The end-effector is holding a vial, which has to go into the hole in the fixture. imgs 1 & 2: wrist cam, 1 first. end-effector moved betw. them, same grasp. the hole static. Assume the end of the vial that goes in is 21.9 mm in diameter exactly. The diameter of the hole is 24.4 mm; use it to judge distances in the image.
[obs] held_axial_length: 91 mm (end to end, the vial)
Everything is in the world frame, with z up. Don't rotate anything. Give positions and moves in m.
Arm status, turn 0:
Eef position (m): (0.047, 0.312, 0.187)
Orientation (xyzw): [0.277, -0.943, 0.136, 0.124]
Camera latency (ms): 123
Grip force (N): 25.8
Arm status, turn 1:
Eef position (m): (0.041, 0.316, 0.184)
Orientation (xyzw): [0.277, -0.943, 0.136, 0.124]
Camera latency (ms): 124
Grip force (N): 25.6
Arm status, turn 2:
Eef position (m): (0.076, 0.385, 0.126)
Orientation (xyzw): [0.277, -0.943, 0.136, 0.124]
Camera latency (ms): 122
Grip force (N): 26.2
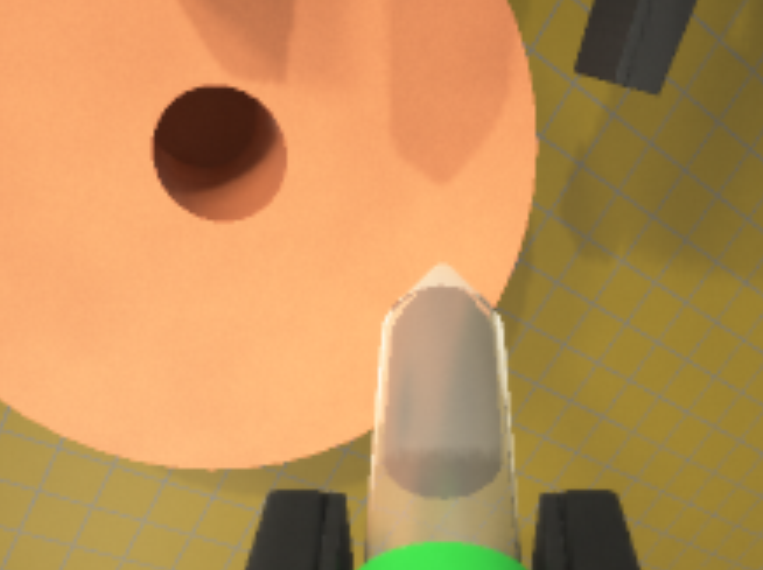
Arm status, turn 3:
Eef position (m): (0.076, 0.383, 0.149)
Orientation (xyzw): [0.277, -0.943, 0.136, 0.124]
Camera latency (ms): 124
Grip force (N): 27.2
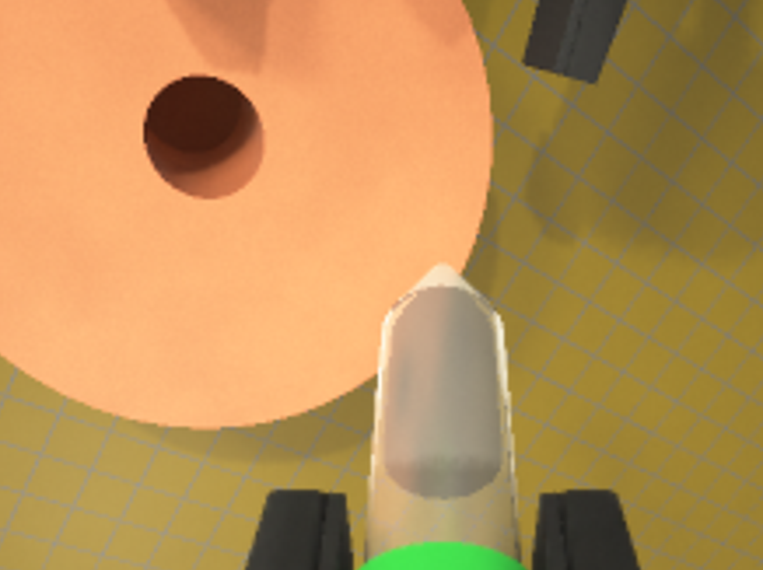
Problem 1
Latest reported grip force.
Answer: 27.2 N

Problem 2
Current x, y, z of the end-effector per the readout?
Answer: (0.076, 0.383, 0.149)

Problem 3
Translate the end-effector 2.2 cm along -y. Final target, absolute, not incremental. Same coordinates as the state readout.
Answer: (0.076, 0.361, 0.149)

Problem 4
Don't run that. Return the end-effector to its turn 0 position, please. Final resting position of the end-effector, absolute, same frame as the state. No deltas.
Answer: (0.047, 0.312, 0.187)
